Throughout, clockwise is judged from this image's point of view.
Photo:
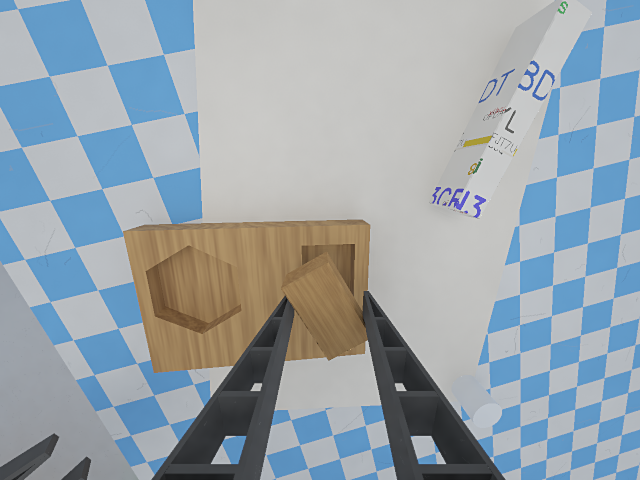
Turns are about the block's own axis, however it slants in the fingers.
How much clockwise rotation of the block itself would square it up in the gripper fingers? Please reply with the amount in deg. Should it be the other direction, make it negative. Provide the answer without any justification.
30
